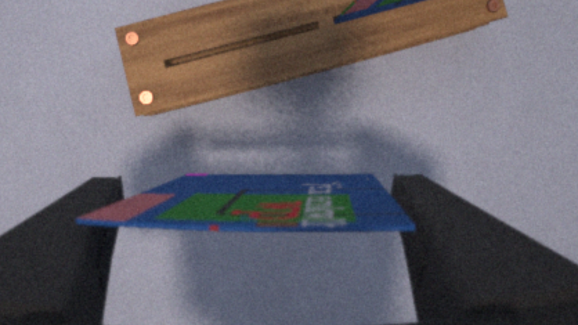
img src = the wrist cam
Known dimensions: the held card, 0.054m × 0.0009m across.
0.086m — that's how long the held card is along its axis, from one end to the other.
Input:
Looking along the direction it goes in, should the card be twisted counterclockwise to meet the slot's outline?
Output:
Yes.
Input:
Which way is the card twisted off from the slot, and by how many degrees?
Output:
Clockwise, 14°
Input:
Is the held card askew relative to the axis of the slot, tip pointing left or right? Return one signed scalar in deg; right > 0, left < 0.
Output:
8
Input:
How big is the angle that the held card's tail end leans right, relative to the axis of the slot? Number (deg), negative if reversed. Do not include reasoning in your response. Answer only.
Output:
-8
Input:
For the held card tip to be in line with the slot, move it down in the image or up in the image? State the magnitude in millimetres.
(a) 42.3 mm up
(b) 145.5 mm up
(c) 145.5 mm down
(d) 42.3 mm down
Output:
a
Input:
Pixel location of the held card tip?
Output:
(279, 175)
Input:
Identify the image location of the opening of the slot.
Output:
(241, 44)
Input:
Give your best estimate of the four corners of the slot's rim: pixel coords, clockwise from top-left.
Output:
(163, 60), (317, 20), (319, 28), (165, 68)
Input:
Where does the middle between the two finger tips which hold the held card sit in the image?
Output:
(258, 190)
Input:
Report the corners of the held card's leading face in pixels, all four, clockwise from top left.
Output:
(192, 173), (368, 173), (368, 176), (192, 176)
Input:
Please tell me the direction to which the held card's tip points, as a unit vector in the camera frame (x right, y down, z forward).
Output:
[0.15, 0.13, 0.98]
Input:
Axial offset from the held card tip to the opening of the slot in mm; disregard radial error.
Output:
Hard to tell from nearly end-on: roughly 32 to 55 mm. A look from the side would settle it.
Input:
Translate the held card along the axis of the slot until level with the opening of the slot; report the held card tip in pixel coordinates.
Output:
(273, 165)
